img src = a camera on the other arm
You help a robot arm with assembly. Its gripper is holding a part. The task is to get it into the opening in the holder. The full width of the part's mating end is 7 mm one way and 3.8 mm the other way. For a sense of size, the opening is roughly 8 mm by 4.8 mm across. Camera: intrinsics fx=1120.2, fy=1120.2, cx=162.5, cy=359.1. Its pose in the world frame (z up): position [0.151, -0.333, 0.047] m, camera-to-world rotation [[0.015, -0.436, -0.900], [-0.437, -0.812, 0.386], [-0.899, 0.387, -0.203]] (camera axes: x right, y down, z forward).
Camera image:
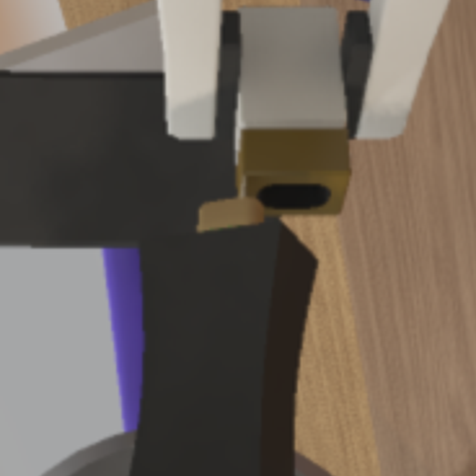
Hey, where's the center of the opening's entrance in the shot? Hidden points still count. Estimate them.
(293, 196)

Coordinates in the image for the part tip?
(232, 207)

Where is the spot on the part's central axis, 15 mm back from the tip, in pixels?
(222, 339)

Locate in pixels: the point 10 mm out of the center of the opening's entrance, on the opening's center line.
(298, 276)

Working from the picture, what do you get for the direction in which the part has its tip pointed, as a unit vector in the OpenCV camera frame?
[0.08, -0.95, 0.30]

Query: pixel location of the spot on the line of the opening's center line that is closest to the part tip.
(294, 209)

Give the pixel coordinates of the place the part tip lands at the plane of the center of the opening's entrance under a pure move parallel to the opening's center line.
(231, 194)

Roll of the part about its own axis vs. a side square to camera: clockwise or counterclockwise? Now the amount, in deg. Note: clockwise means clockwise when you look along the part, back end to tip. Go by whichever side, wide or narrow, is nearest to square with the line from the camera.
26 degrees counterclockwise

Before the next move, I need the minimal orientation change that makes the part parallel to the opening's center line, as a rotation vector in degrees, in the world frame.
[5, 4, 7]

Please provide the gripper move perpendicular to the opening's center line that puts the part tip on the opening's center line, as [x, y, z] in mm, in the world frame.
[-0.4, -2.9, -6.1]

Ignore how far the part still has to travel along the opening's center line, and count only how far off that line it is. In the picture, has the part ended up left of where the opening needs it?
Yes

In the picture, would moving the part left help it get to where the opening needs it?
No

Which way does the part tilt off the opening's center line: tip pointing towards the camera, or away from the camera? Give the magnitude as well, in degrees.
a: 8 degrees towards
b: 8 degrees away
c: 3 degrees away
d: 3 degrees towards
a

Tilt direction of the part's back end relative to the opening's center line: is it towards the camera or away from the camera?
Away

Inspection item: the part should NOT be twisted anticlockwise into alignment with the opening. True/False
True

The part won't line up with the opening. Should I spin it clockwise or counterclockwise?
Spin it 28° clockwise.

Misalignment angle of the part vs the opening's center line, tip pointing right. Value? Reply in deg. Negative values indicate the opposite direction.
+5

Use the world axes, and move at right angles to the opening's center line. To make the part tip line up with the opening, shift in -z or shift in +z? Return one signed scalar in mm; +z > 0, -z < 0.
-6.1

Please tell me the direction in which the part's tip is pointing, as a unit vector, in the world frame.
[0.14, 0.85, -0.50]

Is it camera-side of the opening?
Yes.
